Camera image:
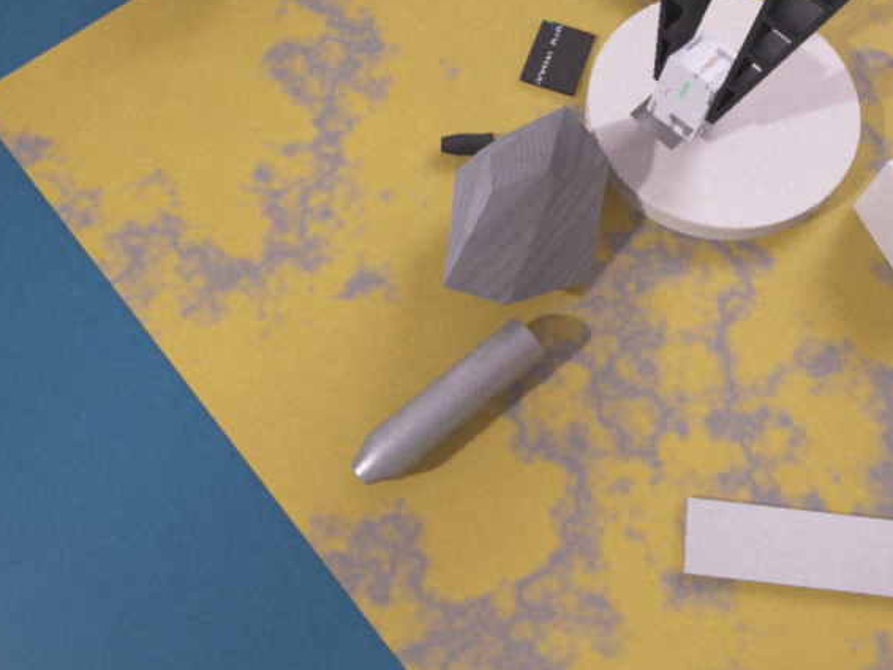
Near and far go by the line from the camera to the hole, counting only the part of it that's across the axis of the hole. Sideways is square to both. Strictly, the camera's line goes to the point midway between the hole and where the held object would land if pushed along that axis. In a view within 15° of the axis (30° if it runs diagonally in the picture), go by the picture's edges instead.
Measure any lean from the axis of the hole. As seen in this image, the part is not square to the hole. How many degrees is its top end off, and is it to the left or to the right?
3.8 degrees, to the right
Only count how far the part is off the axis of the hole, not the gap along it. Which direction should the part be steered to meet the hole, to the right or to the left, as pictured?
It should be steered to the left.
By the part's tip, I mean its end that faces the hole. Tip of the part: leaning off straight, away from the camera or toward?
Toward
